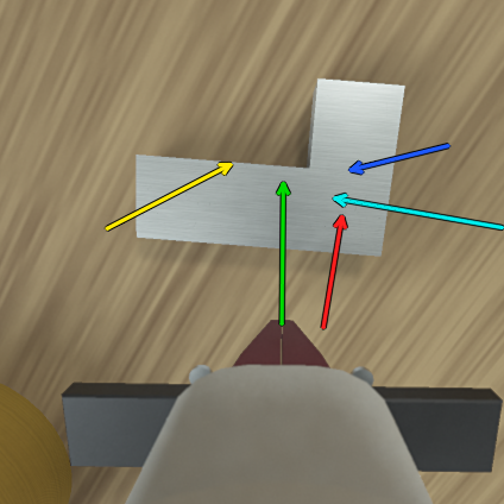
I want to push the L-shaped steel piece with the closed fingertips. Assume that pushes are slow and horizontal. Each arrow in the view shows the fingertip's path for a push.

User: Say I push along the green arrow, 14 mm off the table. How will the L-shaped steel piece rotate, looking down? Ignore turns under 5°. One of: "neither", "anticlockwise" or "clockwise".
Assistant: neither
